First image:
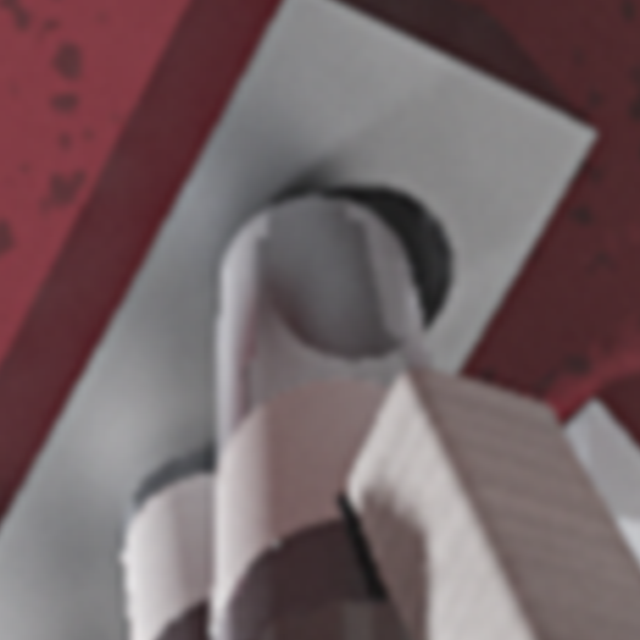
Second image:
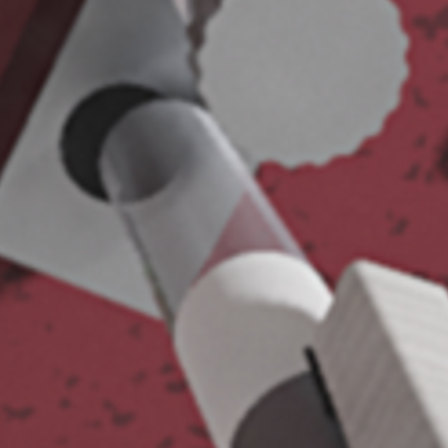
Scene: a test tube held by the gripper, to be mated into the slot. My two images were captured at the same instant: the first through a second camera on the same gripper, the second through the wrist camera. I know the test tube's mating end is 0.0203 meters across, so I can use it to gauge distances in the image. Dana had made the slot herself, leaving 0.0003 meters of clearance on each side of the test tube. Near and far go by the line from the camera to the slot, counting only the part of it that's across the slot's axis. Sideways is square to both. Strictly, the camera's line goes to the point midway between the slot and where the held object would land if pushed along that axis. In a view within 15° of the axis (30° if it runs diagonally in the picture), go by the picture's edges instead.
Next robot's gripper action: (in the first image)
Tilt the test tube's rear end 4.2° to the right and 4.3° further from the camera, pivoting on its tip. Move the test tube 5 mm to the right and 3 mm further from the camera. Then guide it straight in.
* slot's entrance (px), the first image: (361, 273)
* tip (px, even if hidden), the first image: (315, 284)
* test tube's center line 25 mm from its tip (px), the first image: (325, 367)
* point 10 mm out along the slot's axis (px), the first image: (375, 307)
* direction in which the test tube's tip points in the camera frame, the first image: [0.14, -0.32, 0.94]
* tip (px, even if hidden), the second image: (161, 157)
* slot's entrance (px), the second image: (123, 144)
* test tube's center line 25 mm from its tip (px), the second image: (198, 225)
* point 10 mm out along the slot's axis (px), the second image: (129, 167)
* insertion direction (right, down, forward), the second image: [-0.03, -0.39, 0.92]
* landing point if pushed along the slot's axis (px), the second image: (158, 147)
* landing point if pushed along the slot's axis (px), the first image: (309, 268)
